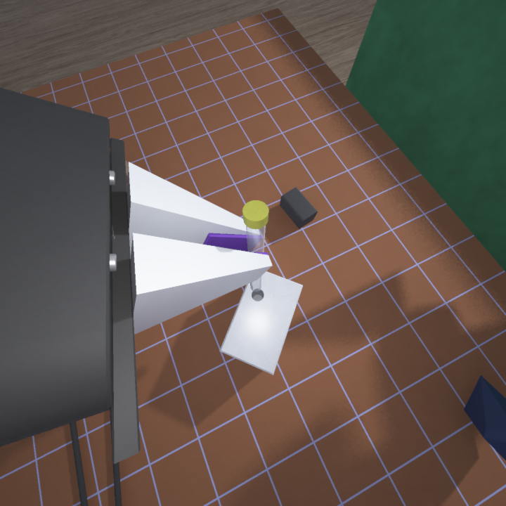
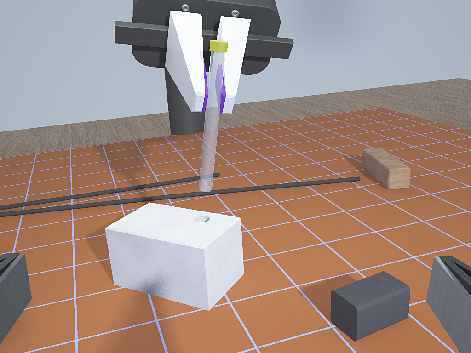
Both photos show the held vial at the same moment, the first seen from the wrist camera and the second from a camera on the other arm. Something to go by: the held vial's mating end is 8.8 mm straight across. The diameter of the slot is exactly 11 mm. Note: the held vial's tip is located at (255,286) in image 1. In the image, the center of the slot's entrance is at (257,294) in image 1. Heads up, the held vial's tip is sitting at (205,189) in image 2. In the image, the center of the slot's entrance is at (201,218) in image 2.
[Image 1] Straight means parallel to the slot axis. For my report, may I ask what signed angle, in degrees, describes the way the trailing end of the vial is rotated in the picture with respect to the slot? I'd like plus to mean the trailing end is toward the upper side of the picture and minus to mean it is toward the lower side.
+10°
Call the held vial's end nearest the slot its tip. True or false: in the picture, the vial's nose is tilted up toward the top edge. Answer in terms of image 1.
False
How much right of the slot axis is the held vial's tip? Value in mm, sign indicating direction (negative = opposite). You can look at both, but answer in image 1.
-1.2
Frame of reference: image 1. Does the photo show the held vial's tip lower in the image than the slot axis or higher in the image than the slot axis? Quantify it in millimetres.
higher, 3.9 mm
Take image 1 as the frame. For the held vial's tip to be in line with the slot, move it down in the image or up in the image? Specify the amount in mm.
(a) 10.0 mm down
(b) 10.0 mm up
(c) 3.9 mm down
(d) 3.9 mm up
c
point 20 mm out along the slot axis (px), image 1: (257,291)
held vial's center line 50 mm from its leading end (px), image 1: (255,260)
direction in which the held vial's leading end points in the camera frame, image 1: [0.01, 0.45, 0.89]
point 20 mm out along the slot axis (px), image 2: (199,191)
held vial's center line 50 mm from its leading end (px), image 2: (212,116)
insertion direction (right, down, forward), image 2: [0.06, 0.94, 0.32]
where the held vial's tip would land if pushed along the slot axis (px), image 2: (207,218)
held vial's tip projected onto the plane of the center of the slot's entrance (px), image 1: (256,290)
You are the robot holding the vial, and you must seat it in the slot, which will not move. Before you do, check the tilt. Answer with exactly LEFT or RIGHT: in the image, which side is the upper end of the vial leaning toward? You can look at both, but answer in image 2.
RIGHT
